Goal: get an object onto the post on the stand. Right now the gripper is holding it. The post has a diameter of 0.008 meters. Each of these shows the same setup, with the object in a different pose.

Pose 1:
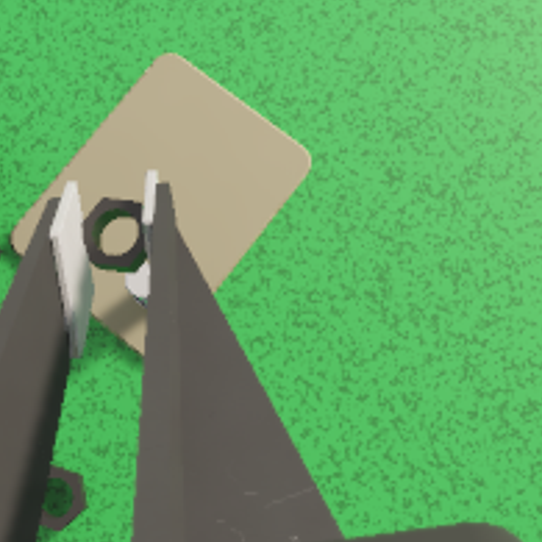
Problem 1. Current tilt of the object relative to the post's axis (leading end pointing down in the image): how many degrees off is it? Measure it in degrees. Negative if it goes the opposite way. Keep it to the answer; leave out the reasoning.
3
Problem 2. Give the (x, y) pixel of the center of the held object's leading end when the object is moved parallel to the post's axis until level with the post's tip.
(138, 263)

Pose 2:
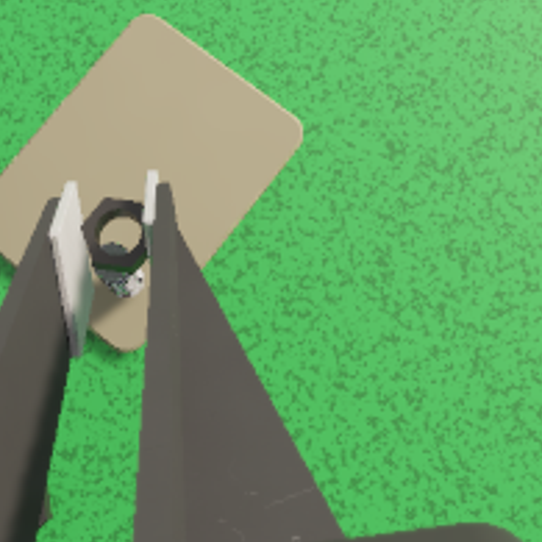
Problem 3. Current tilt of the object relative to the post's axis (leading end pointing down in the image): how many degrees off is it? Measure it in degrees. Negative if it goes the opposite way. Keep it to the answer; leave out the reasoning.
3
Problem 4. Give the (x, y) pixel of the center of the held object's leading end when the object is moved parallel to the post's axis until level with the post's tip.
(123, 241)

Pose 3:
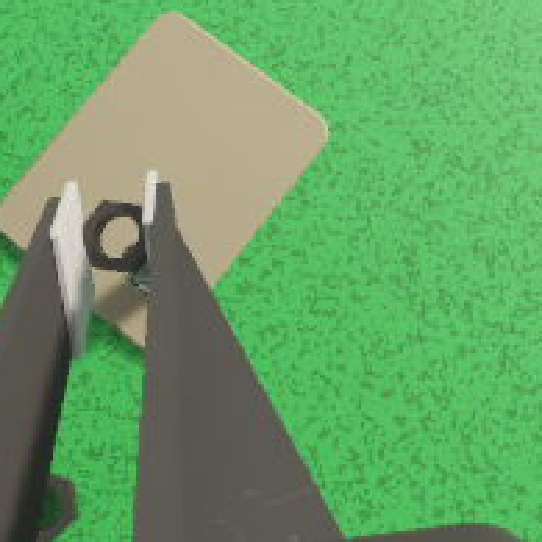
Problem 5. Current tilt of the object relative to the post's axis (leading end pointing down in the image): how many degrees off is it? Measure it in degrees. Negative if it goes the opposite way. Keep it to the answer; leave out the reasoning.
-3
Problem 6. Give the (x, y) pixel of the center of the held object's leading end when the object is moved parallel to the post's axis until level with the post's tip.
(124, 240)

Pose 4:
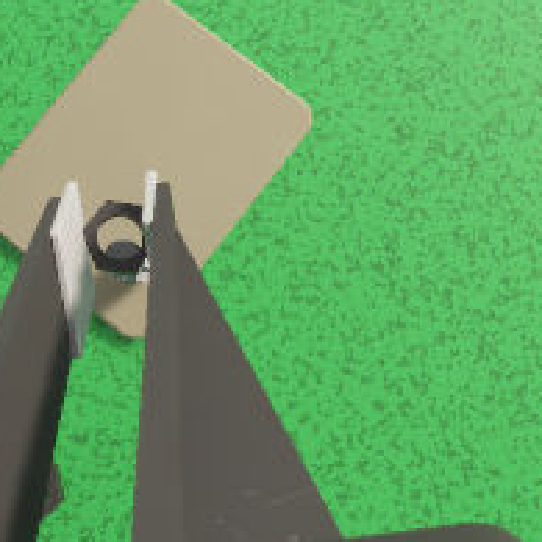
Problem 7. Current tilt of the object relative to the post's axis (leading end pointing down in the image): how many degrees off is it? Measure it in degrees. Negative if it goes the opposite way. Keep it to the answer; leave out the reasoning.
1
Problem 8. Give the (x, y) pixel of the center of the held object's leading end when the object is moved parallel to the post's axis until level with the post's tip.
(120, 240)

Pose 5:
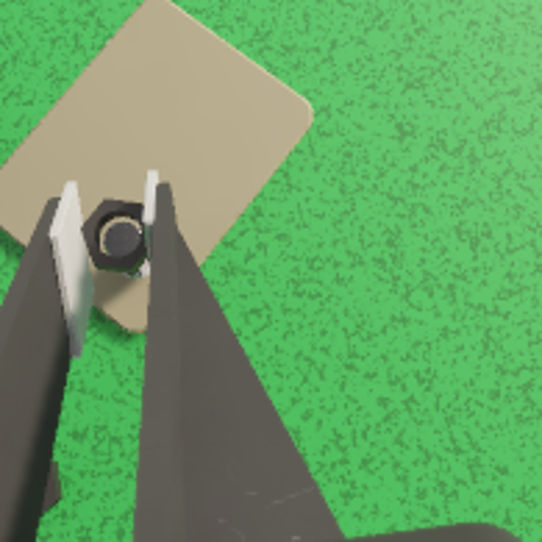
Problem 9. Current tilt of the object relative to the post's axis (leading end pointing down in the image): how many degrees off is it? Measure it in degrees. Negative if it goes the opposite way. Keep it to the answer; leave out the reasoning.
0
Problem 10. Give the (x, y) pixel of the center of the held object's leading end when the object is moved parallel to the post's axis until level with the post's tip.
(122, 240)

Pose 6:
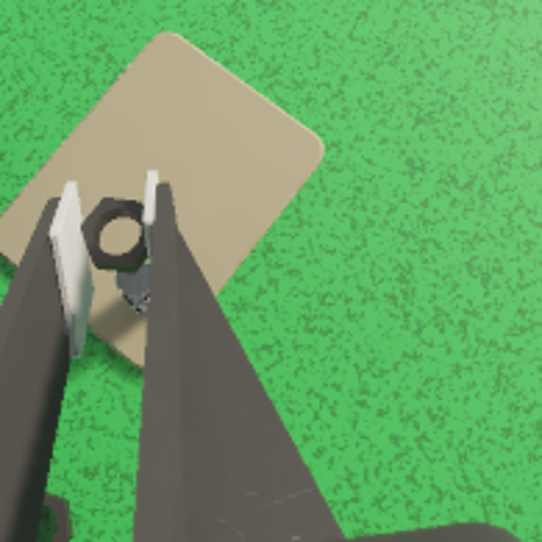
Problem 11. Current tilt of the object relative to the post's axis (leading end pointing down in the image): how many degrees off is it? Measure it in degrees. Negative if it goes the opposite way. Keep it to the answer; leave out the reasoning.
2
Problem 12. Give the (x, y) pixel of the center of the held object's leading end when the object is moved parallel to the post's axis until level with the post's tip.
(124, 243)

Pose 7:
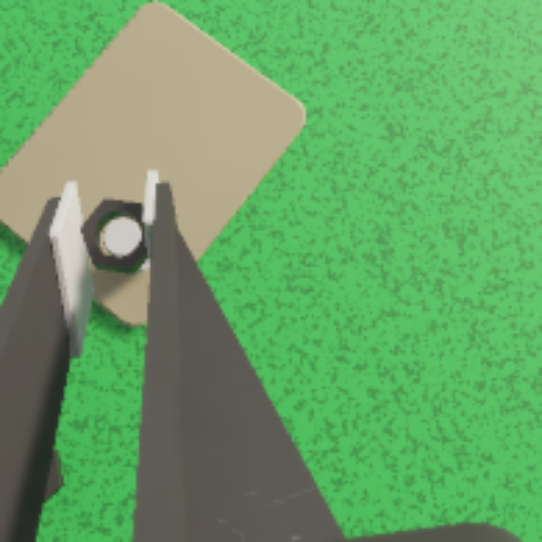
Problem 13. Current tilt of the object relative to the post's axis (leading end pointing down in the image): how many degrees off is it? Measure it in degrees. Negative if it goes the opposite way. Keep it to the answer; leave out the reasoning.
0
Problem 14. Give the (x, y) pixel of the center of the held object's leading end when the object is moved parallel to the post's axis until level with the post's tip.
(127, 247)

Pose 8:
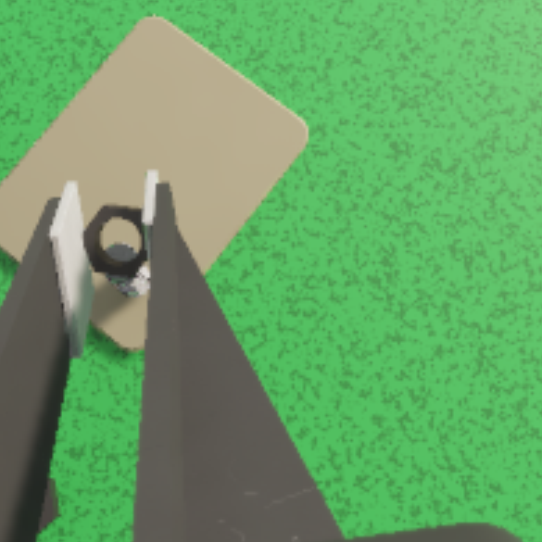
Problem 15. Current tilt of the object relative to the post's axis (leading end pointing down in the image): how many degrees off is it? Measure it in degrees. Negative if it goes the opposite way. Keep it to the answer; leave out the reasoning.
-15
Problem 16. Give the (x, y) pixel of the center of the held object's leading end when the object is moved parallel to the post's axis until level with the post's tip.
(125, 241)
